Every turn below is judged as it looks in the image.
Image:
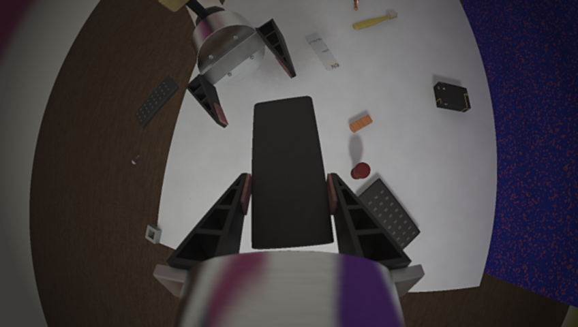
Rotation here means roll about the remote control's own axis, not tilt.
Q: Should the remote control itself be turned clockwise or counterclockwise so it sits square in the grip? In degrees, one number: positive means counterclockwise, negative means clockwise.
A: -8
